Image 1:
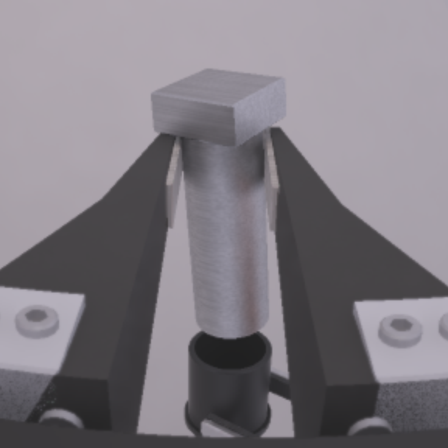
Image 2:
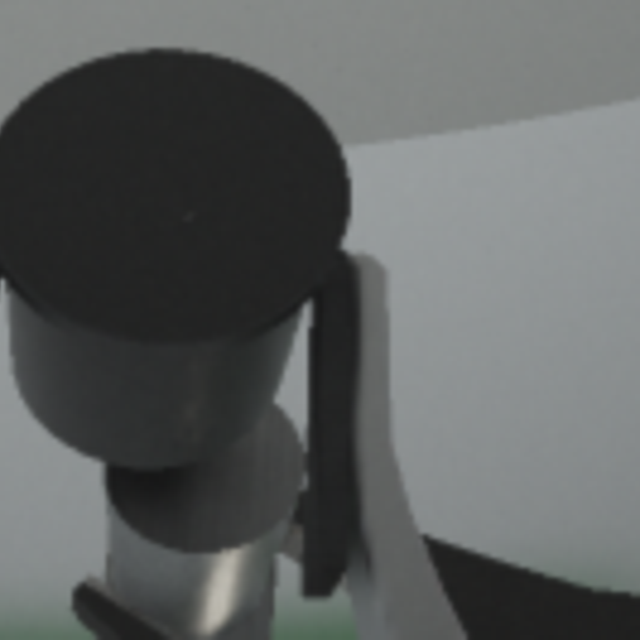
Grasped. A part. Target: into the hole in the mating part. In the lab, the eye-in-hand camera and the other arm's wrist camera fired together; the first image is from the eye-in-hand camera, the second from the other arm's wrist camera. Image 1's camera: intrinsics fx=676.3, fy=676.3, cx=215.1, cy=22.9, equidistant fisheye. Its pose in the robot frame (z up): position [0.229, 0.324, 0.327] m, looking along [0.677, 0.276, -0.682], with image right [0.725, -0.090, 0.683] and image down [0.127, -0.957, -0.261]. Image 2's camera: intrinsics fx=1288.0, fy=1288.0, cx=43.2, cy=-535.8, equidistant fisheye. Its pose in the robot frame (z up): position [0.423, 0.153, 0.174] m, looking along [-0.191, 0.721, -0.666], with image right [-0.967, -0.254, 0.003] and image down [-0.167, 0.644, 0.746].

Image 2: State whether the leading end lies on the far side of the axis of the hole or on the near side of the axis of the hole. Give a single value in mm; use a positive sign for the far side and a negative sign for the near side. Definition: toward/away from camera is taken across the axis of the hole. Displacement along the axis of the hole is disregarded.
-4.3

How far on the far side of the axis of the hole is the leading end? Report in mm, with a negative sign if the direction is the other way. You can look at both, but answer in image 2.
-4.3

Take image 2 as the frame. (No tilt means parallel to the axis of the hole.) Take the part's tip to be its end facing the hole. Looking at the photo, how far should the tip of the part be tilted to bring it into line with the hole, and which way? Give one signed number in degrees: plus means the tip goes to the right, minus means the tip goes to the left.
2°

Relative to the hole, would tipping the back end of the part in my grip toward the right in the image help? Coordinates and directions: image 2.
No

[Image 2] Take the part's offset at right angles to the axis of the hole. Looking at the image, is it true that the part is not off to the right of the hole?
No

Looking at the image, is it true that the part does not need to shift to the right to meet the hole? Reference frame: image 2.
Yes

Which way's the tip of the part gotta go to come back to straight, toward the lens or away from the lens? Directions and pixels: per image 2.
Away

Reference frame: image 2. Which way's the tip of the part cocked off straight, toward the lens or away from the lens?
Toward

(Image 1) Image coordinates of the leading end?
(232, 316)

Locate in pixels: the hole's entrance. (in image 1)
(230, 347)

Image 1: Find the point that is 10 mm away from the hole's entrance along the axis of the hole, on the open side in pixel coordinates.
(231, 322)

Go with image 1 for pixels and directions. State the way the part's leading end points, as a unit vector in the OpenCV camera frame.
[0.06, 0.98, 0.20]

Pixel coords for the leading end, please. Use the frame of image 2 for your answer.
(204, 464)

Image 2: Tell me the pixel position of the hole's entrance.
(148, 351)

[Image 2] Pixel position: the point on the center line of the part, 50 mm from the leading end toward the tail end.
(191, 563)

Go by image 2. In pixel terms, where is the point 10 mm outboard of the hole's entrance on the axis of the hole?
(143, 390)

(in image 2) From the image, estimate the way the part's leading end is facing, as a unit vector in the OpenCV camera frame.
[-0.07, -0.88, -0.46]

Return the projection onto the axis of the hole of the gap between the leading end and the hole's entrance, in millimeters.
19.0 mm

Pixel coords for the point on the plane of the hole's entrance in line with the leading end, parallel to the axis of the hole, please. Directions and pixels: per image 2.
(220, 398)

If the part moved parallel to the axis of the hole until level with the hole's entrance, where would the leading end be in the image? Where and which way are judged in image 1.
(230, 364)
